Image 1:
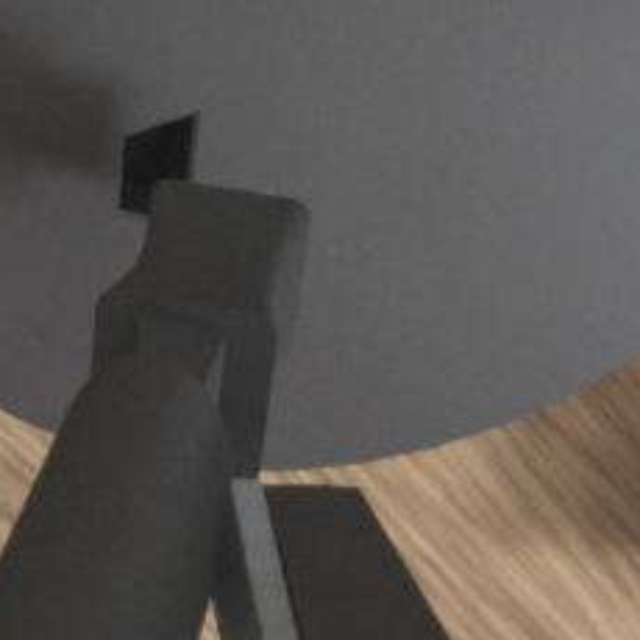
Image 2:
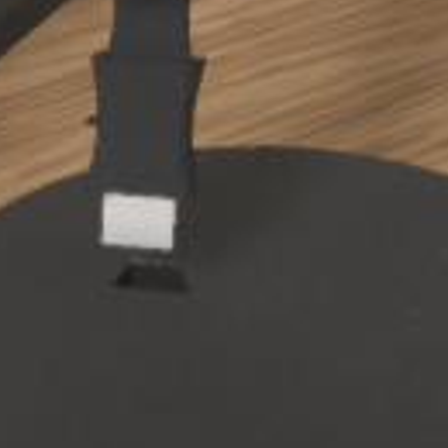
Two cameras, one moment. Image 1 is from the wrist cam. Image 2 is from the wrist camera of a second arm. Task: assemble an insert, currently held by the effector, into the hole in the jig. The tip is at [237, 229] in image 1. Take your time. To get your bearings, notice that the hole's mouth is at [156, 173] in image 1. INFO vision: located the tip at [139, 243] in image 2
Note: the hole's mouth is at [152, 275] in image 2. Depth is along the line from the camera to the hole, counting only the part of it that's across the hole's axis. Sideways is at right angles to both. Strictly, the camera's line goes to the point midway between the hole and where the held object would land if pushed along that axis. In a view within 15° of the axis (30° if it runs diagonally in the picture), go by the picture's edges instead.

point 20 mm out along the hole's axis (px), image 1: [221, 288]
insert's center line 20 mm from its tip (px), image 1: [191, 354]
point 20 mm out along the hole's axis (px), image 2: [154, 151]
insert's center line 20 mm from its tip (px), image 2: [147, 93]
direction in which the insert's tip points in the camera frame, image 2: [-0.05, 1.00, 0.05]
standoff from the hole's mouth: 8 mm
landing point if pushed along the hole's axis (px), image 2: [138, 295]
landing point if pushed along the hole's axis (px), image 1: [208, 184]

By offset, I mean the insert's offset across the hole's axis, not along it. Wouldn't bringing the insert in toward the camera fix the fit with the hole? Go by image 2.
No

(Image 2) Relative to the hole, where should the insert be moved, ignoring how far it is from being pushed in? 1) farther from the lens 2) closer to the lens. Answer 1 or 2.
1

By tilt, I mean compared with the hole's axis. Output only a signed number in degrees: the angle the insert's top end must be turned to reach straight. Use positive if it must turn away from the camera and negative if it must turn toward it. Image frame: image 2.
-26

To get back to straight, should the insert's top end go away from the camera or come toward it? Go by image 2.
Toward

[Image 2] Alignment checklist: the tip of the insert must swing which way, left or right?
right

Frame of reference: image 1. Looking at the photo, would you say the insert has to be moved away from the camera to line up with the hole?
No

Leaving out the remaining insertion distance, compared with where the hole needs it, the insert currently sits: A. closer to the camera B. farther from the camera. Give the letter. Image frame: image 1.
B
